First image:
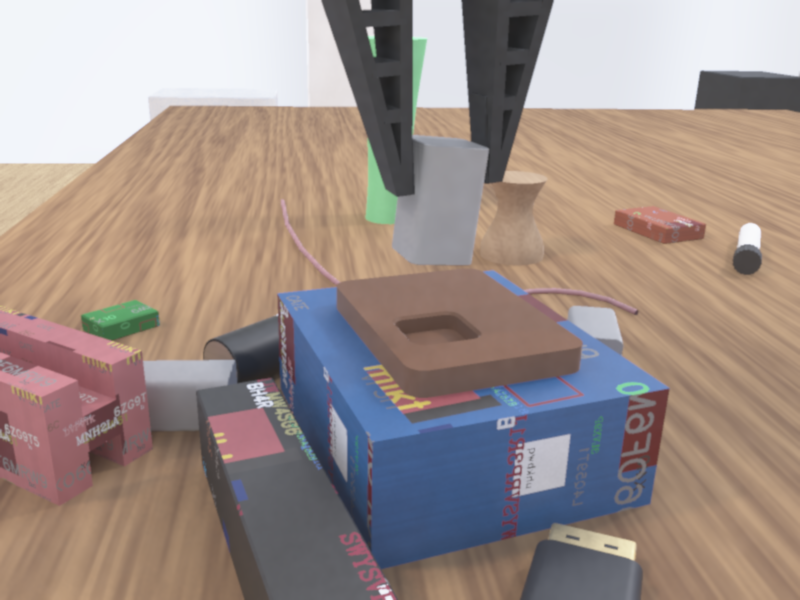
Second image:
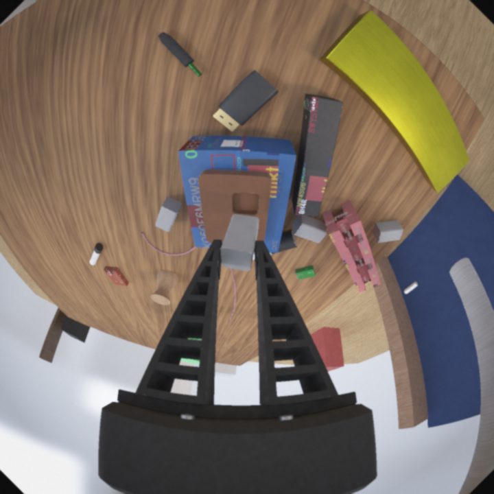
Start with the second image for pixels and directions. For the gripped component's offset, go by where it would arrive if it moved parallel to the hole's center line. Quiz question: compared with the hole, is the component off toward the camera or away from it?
Away from it
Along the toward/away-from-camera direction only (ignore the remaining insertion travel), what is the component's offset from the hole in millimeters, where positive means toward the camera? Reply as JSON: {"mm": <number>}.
{"mm": -3}
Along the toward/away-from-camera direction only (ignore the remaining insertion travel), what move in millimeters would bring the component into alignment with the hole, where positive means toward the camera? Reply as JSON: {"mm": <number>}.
{"mm": 3}
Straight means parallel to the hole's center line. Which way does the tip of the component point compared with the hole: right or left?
Right
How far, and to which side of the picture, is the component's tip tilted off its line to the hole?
5.9° to the right
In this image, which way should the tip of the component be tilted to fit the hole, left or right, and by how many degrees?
Left, 5.9 degrees
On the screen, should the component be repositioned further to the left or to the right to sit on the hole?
It should be repositioned further to the left.
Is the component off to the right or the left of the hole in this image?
The right
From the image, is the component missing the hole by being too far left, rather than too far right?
No
